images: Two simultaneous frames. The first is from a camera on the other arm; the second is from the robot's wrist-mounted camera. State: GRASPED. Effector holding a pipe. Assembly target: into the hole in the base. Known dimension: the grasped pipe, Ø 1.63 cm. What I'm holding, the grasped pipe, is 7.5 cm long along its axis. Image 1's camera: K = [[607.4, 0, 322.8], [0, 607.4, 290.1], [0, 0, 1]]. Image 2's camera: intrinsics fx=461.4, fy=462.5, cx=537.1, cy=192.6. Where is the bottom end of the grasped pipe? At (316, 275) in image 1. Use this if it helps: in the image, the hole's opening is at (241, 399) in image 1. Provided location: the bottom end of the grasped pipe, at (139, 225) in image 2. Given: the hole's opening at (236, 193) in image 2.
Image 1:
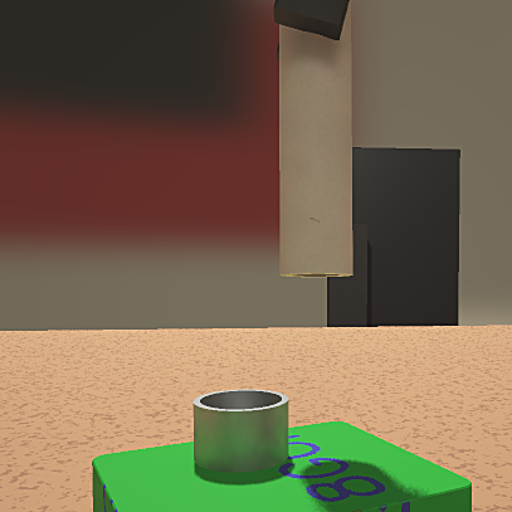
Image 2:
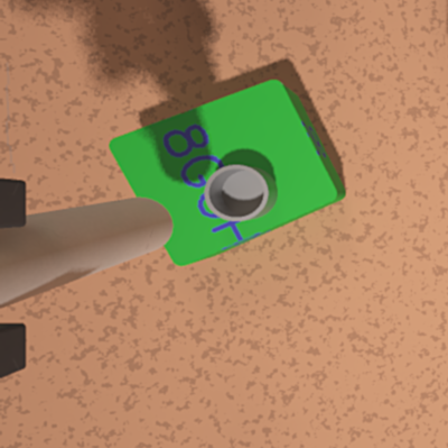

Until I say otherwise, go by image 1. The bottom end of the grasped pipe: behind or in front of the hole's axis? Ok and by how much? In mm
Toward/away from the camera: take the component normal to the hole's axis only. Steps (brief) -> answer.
Image 1: tip at (316, 275), hole at (241, 399)
Image 2: tip at (139, 225), hole at (236, 193)
Let g be the gap along the axis, d the offset away from image 1's camera, and s the offset to the right in image 1
s ≈ 16.3 mm
In image 1 it looks 26.7 mm out along the axis: 0.97 g + 0.22 d - 0.01 s = 26.7
In image 2 it looks 8.9 mm across the axis (down is positive): 1.0 d + 0.01 s = 8.9
Solving: g = 25.7 mm, d = 8.7 mm
So: 8.7 mm behind

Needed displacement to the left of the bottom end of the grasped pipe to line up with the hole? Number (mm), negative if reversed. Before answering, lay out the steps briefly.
Tip at (316, 275), hole at (241, 399)
Gap along the axis ≈ 25.7 mm
Pushed straight in, it lands at (316, 389)
Its miss has a component of 75.1 px to the right
Scale that way ≈ 4.62 px/mm
Offset = 75.1 / 4.62 = 16.3 mm
So: 16.3

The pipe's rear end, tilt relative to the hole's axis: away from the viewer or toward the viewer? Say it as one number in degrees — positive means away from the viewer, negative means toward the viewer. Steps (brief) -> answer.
If it were straight, the pipe would be seen about 89° from end-on
It's seen about 93° from end-on
Its rear end leans 93 - 89 = 4° away from the viewer, so its tip points toward the viewer
So: 4

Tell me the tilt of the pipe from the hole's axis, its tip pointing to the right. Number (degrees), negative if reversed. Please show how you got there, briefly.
Tip at (316, 275)
50 mm back along its center line: (315, 53)
If it were straight, that would be at (316, 46)
The difference has a component of 0.2 px to the right
At about 4.49 px/mm, that's 0.2 / 4.49 = 0.0 mm
Its rear end leans asin(0.0 / 50) = 0° that way
So: 0
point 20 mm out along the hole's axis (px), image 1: (240, 303)
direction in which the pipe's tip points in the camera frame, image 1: [0.01, 1.00, -0.03]
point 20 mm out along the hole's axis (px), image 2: (212, 193)
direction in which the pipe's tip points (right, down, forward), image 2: [-0.25, -0.09, 0.96]
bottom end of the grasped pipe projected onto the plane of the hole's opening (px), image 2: (183, 219)

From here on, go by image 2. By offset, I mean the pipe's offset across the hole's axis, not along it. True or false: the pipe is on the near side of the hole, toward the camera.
False

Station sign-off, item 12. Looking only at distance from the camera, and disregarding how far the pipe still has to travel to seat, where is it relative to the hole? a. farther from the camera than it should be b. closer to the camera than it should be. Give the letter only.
a

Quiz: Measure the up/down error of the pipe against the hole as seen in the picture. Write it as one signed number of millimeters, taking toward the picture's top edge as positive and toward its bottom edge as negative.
-7.8 mm

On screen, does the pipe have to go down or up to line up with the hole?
Up
